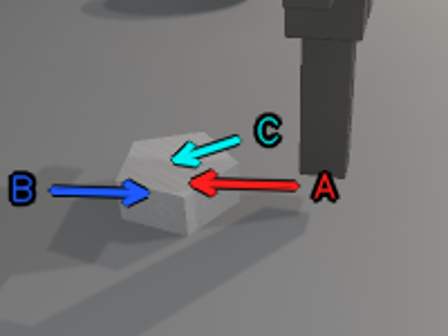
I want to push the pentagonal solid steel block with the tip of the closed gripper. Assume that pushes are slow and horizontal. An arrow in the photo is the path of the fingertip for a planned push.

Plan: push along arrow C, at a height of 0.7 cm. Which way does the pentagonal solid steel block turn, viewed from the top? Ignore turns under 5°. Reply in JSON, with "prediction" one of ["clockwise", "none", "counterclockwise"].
{"prediction": "counterclockwise"}
